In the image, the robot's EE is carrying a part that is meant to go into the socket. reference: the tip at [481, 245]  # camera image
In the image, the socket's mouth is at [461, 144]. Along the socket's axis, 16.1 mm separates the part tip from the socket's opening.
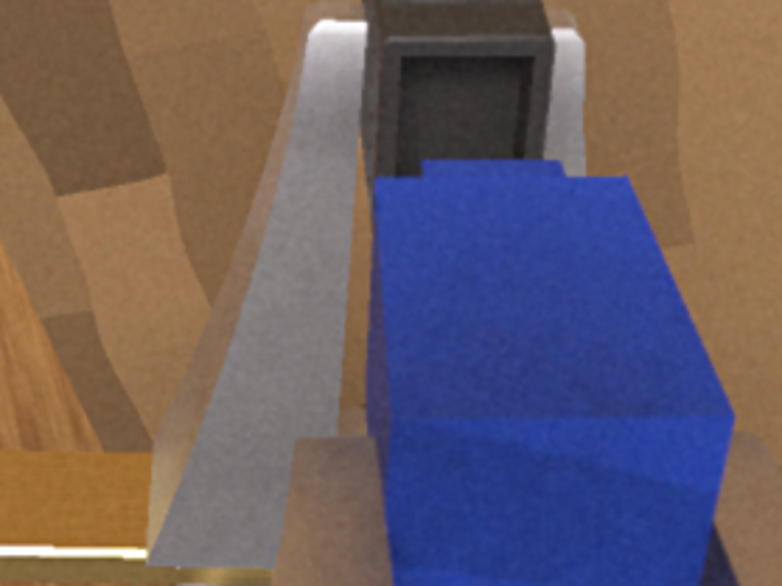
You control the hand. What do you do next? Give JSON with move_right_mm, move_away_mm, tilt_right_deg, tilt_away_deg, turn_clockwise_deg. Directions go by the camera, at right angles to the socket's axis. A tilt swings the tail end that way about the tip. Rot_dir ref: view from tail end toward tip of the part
{"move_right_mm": 0.0, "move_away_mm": -0.1, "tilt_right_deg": 0, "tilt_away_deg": 0, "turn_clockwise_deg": 0}
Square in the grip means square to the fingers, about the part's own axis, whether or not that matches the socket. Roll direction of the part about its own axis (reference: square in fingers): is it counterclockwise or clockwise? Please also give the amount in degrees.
0 degrees
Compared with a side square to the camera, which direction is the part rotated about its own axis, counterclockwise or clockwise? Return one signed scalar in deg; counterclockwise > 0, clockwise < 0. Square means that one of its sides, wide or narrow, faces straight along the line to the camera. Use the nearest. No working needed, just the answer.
-13
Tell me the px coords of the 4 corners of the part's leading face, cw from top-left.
[423, 160], [555, 159], [536, 324], [413, 325]
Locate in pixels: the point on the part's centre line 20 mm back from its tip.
[513, 398]
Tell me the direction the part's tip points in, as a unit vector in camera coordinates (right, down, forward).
[-0.03, -0.53, 0.85]
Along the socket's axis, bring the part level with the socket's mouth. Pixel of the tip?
[461, 145]
